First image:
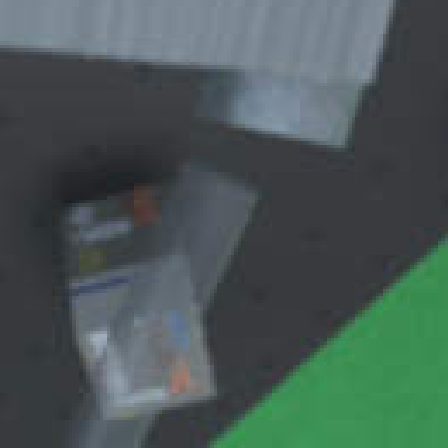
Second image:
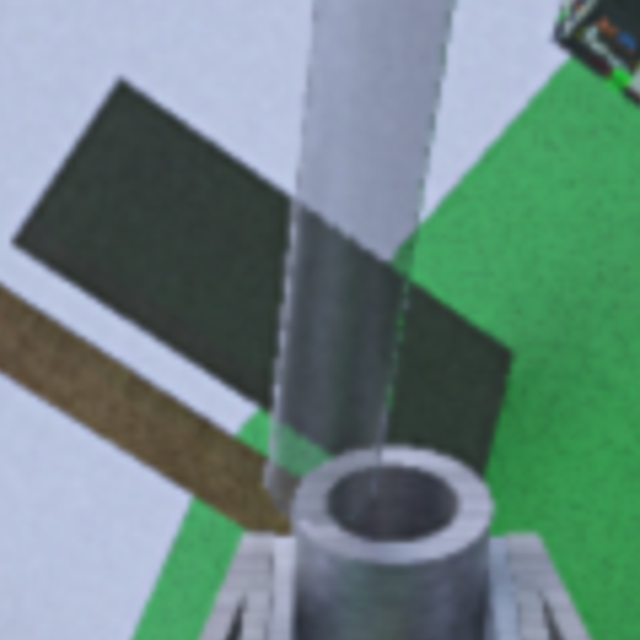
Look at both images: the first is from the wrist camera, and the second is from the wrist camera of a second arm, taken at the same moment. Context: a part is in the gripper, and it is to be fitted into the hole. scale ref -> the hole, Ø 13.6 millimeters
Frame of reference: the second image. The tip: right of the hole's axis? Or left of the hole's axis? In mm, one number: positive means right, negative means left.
-7

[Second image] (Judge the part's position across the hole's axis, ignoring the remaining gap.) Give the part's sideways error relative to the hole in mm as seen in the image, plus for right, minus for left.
-7 mm

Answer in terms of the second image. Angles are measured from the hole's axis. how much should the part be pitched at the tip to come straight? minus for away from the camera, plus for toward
+8°

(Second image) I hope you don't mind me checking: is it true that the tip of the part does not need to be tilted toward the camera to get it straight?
No

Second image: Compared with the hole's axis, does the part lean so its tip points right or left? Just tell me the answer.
Left

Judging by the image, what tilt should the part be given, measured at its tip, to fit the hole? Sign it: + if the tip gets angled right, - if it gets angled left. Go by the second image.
6°

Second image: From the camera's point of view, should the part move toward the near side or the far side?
Toward the far side.

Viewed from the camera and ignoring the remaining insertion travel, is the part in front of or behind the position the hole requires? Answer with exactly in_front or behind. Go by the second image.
in_front

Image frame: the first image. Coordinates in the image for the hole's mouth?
[268, 131]

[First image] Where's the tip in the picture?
[222, 175]

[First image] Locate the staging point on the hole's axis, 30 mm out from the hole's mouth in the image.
[203, 351]

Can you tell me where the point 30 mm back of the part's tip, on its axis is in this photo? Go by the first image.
[127, 384]

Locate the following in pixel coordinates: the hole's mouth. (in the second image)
[392, 502]

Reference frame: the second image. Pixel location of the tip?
[319, 490]

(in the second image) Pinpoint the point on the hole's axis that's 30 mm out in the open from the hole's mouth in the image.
[396, 228]

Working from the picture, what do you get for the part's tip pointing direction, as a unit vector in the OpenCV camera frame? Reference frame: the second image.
[-0.11, 0.74, 0.67]

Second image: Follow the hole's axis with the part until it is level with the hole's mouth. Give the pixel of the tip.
[320, 543]

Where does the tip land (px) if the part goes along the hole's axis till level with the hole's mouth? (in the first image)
[236, 124]

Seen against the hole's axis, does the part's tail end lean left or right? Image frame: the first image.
Left

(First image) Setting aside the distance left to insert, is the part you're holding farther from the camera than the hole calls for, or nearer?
Nearer
